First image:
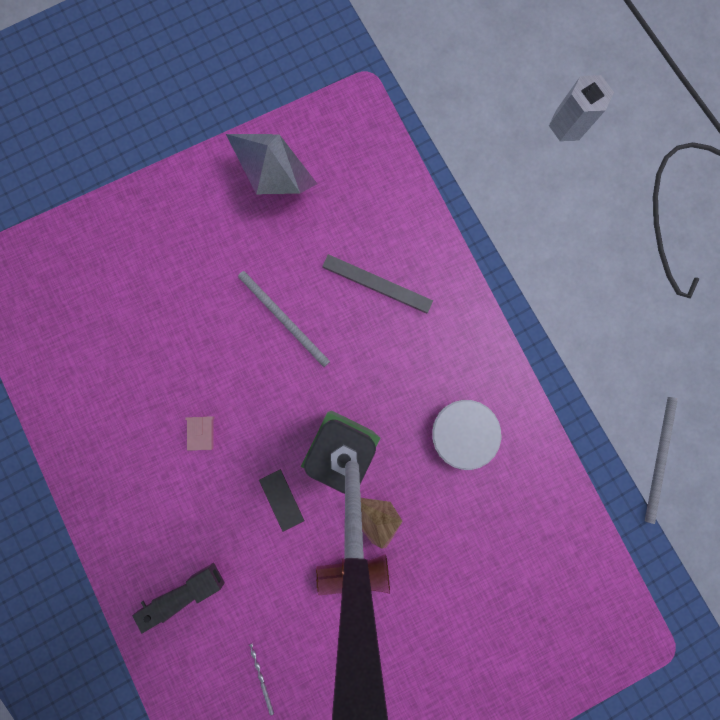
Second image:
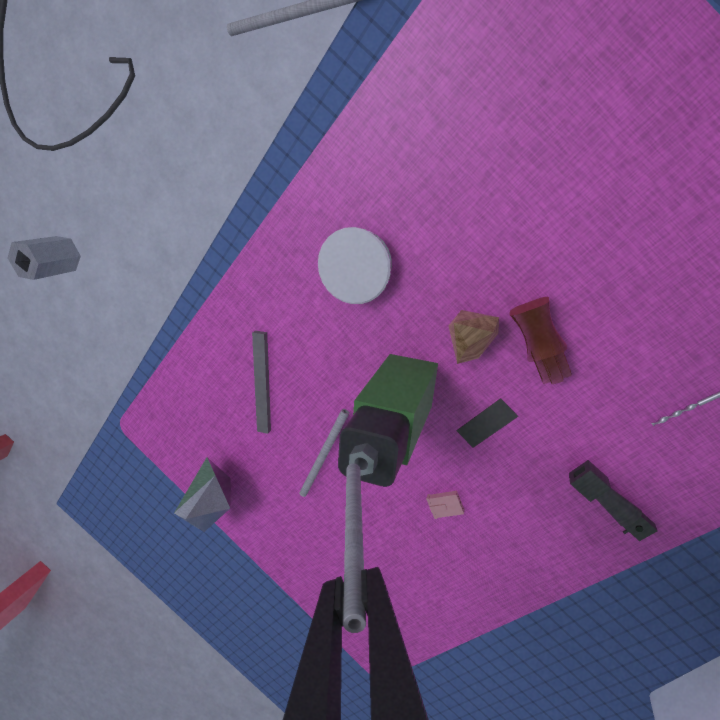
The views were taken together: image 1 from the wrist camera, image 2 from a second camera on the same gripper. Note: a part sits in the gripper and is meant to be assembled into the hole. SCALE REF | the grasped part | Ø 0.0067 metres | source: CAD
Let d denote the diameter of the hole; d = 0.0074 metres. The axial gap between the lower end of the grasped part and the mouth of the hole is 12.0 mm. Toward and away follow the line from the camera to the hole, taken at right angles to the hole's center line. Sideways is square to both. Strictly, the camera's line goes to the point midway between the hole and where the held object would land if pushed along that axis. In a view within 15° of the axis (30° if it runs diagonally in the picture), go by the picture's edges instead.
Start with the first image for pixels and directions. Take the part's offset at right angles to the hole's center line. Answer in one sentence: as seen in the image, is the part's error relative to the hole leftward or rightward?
Its error is rightward.

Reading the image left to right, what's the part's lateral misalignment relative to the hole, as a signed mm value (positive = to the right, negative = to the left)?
+4 mm

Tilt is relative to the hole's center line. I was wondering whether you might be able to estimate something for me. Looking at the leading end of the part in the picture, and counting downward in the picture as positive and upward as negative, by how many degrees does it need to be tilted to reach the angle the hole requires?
+20.6°

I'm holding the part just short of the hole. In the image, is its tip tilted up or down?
Up

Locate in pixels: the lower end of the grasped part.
(352, 466)

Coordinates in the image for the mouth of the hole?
(344, 460)

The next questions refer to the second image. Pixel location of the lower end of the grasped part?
(353, 469)

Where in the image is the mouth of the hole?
(361, 463)

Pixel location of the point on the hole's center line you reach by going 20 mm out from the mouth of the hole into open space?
(348, 486)

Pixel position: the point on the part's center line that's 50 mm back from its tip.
(353, 530)

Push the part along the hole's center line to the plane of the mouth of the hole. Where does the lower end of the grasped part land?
(361, 456)

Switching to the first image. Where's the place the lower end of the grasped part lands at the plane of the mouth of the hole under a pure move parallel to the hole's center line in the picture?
(351, 463)
